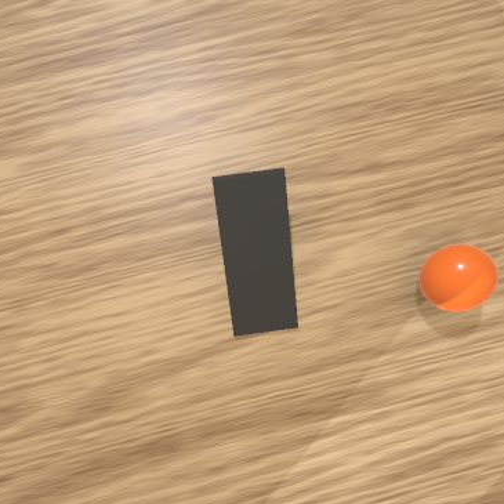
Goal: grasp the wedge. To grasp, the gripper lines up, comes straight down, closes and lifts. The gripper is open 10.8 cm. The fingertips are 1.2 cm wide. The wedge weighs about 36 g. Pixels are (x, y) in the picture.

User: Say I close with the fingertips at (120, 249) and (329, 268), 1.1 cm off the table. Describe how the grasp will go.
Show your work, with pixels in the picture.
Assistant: Way in: clear.
The fingers overlap it by 0.6 cm from their tips.
Width at the pads: 3.4 cm
Once gripped, the pads press on it head-on.
Weight: about 36 g
Center of mass: (254, 239), 1.2 cm horizontally from the middle of where it's gripped
The pads can hold that.
Answer: It's held firmly, and lifts cleanly.
